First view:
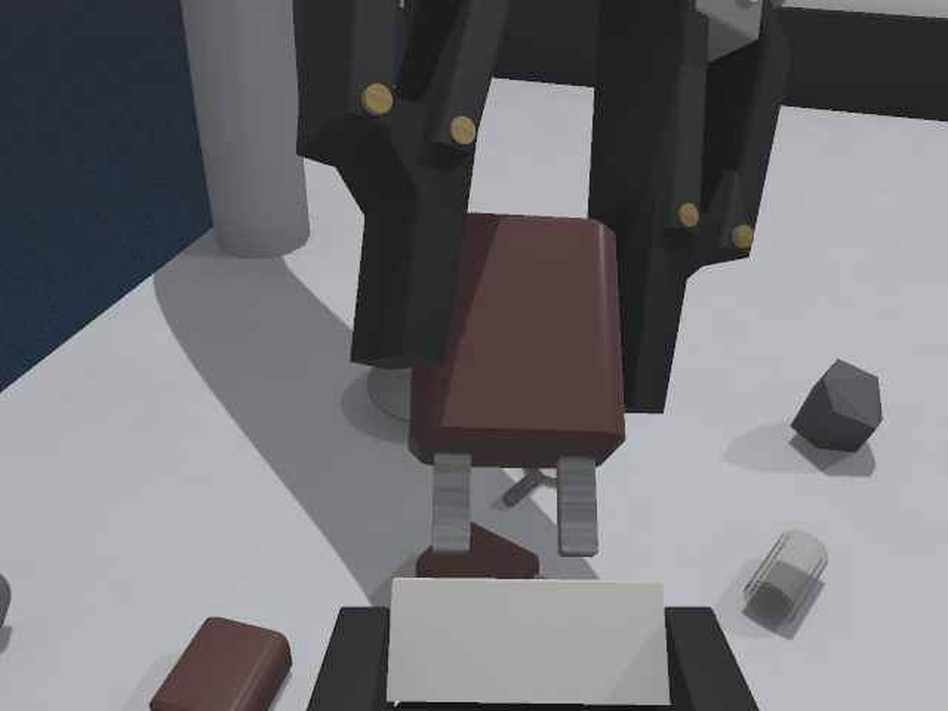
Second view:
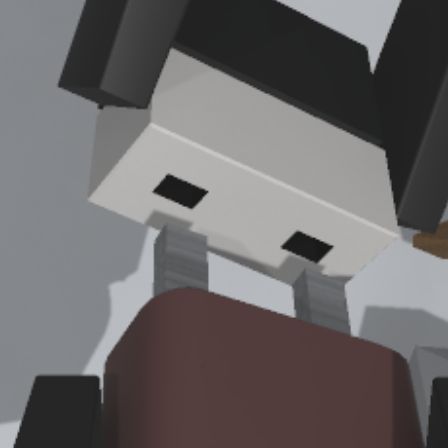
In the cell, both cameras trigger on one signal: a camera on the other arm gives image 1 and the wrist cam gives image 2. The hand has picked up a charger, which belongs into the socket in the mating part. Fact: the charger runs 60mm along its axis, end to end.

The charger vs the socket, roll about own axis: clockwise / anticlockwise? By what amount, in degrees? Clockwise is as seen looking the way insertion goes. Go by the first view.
6° anticlockwise
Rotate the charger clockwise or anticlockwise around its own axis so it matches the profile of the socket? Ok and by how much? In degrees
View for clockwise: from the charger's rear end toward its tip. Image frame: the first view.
6° clockwise
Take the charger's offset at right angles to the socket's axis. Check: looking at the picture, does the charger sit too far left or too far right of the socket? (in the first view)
Too far left
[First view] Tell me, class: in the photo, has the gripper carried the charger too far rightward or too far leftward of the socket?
It has carried it too far leftward.
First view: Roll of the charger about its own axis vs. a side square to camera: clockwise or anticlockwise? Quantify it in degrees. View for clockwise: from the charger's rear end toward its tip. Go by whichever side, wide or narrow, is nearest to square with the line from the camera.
7° anticlockwise
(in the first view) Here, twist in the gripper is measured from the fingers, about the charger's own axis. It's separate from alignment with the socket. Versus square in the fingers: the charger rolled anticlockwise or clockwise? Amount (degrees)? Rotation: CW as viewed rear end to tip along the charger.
26° clockwise
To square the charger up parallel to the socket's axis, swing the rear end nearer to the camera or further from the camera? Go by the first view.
Further
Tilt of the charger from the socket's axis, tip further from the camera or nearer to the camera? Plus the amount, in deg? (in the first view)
2° further
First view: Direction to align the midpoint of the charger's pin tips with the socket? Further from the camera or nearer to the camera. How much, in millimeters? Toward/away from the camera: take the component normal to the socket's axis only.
1.5 mm nearer
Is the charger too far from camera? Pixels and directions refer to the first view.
Yes
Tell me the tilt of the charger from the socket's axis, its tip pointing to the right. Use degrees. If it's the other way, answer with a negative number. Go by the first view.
0
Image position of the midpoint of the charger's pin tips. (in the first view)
(514, 554)
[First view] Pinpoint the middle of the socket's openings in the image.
(525, 585)
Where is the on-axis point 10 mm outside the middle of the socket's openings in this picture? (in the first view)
(525, 525)
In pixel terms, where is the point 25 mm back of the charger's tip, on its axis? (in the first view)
(513, 413)
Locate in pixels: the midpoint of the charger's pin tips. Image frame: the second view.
(250, 258)
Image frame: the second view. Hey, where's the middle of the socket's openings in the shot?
(245, 220)
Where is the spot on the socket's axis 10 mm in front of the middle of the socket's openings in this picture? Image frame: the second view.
(246, 274)
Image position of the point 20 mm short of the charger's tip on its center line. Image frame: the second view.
(257, 376)
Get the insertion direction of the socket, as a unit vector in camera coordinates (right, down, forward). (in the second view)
[0.01, -0.62, 0.78]
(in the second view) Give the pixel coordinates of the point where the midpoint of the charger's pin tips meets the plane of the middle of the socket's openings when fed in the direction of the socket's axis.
(249, 230)
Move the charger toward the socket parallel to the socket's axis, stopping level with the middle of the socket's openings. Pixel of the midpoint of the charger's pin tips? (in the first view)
(514, 586)
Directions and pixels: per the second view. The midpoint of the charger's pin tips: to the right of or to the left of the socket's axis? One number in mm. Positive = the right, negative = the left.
0.6
